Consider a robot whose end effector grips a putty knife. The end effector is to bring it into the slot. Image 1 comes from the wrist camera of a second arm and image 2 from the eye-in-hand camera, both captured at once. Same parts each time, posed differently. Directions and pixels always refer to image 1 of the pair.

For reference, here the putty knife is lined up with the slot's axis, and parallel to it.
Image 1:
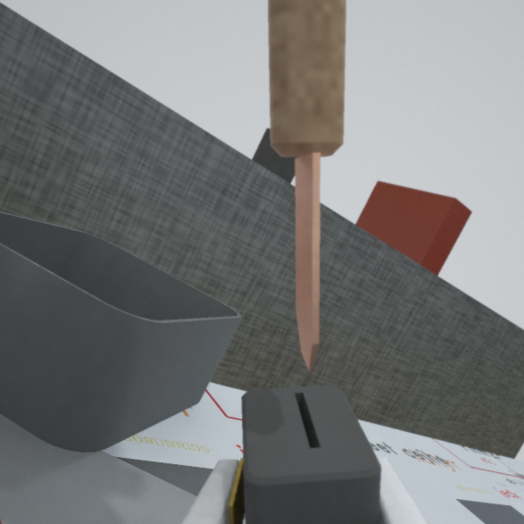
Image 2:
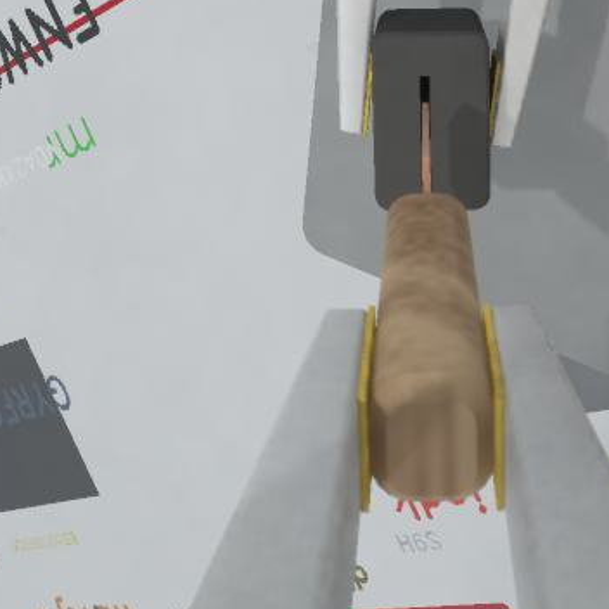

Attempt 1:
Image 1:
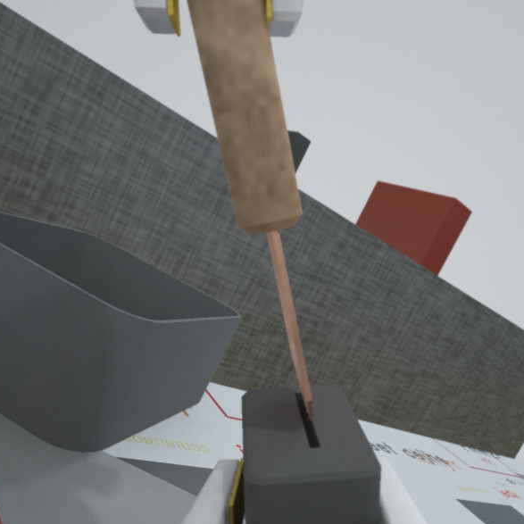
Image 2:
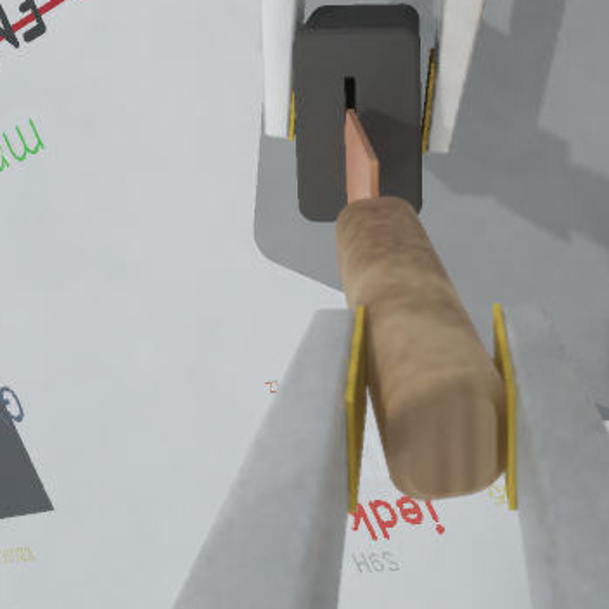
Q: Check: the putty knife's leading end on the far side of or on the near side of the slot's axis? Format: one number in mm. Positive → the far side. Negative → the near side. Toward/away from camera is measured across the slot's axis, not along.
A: 4
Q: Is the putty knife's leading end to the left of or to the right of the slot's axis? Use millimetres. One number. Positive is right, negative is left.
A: 0
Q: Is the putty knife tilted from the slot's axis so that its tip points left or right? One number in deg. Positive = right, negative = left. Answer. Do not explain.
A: 10
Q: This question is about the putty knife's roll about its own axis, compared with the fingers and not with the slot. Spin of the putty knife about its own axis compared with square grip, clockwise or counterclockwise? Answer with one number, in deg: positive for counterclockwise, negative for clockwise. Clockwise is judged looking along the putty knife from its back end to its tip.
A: 0
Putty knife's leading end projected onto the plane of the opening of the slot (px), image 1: [307, 408]

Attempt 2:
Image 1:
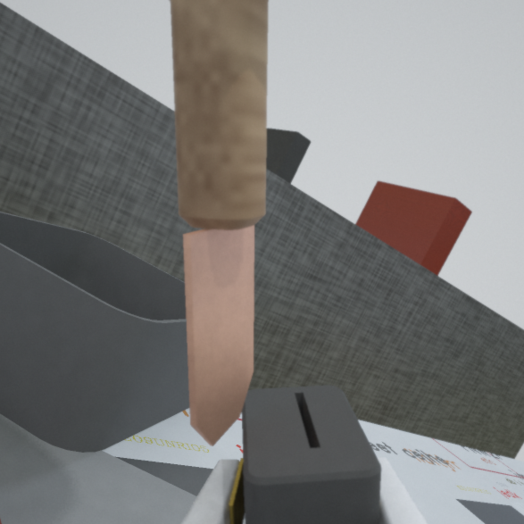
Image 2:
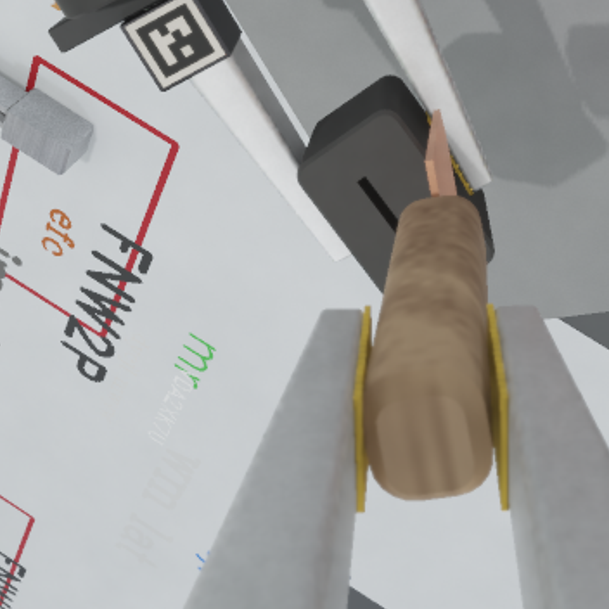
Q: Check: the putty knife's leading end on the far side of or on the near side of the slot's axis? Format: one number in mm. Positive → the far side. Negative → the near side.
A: -7
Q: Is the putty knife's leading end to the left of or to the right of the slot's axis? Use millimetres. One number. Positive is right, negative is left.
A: -17
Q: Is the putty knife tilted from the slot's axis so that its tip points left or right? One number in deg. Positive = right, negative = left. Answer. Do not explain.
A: -2
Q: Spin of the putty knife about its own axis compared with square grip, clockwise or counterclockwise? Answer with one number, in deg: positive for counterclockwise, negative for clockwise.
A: 9
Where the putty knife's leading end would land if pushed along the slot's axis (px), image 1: [226, 436]
